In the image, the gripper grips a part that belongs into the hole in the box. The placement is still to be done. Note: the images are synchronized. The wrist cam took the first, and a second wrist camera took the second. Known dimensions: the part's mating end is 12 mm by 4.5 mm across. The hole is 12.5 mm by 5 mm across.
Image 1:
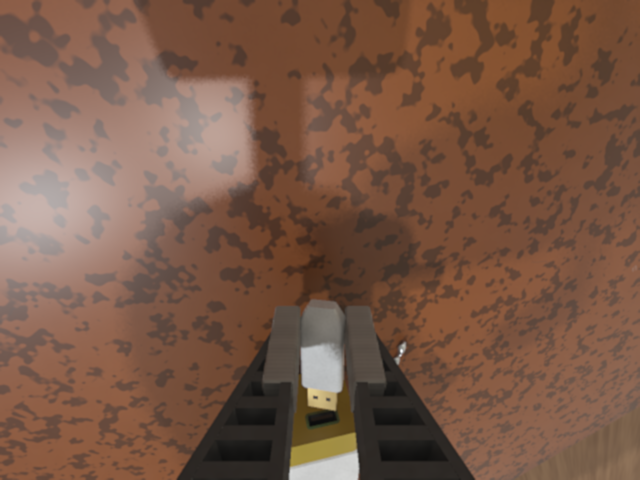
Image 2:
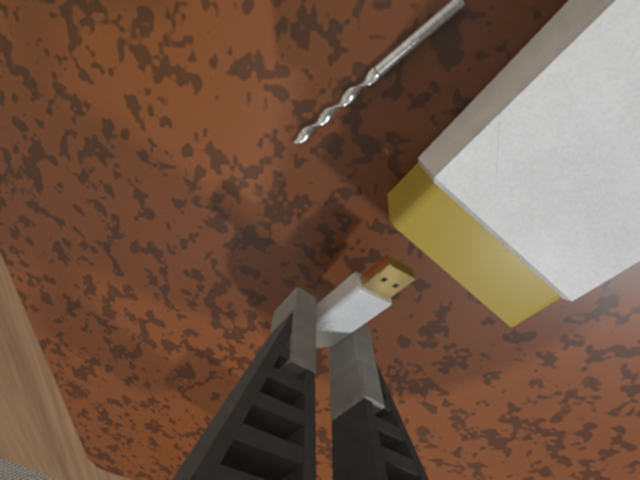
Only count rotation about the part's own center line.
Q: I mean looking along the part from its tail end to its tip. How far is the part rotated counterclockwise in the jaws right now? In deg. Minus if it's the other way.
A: -11
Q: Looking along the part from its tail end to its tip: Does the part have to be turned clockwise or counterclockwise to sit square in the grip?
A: Counterclockwise
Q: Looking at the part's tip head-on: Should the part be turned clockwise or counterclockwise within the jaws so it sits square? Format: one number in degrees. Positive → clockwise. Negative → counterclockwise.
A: 11
